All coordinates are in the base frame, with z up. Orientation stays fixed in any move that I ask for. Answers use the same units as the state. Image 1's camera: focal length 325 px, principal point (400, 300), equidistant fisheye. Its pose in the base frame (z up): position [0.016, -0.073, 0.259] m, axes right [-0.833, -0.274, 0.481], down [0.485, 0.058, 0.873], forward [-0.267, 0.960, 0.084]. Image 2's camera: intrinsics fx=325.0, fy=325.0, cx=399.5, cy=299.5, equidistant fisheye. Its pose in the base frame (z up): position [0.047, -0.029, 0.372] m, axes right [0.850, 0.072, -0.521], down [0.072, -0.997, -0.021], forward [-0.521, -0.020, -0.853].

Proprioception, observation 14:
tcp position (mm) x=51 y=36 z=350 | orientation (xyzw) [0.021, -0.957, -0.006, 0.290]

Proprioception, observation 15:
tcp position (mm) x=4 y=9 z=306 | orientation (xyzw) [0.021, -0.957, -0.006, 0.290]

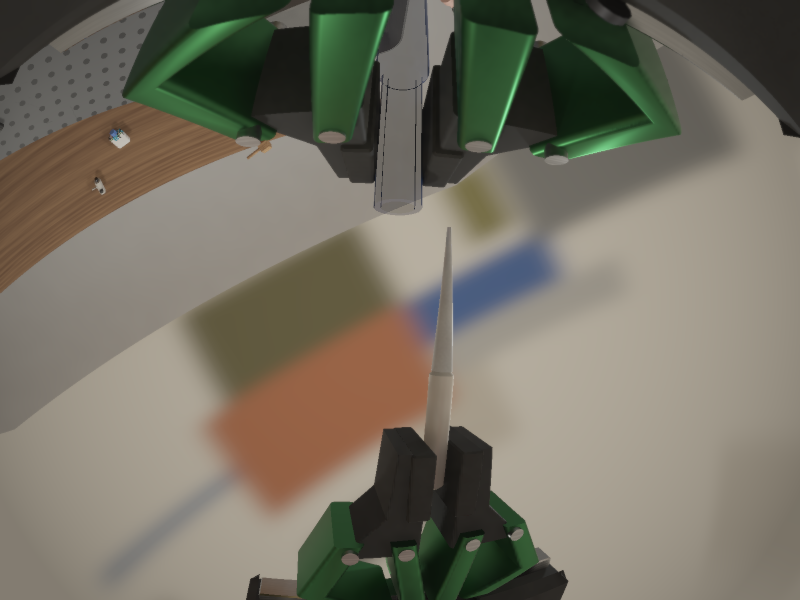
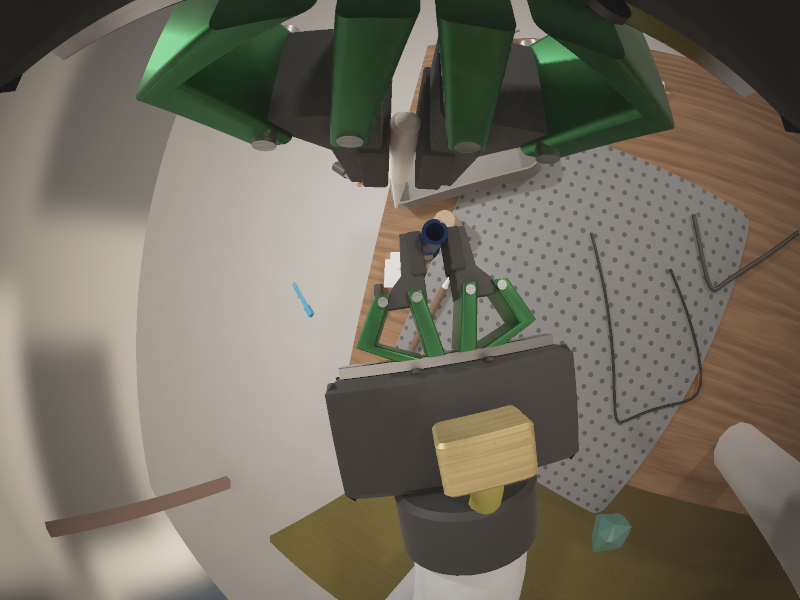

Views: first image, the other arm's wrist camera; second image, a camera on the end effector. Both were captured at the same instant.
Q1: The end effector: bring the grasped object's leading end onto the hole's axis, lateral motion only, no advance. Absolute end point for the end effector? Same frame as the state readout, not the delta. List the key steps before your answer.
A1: Now at x=4 y=9 z=306
Move by x=15 y=-10 z=-9
x: 4 + 15 = 19
y: 9 - 10 = -1
z: 306 - 9 = 297
=> x=19 y=-1 z=297
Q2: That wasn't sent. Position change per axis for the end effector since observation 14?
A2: x=-47 y=-27 z=-44
